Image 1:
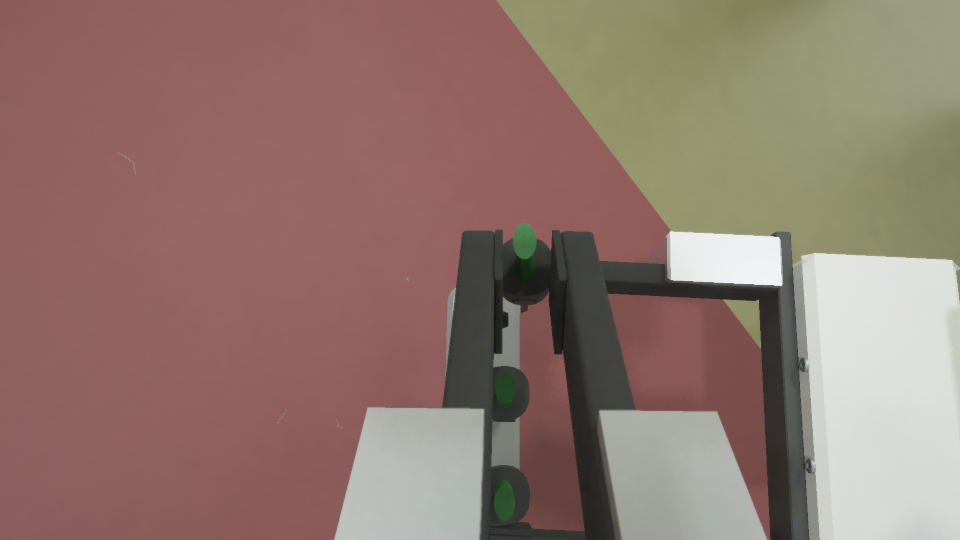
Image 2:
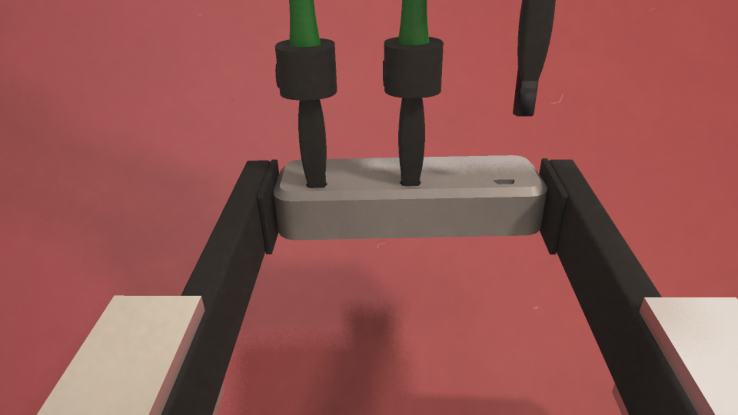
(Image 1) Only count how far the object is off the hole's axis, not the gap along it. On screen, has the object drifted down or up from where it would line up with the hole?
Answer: Up

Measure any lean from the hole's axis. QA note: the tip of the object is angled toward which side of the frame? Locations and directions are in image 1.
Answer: Right

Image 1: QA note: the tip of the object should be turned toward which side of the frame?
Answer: Left

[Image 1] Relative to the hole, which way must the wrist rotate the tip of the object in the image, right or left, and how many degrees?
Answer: Left, 2 degrees

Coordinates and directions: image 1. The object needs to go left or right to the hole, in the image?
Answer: Left
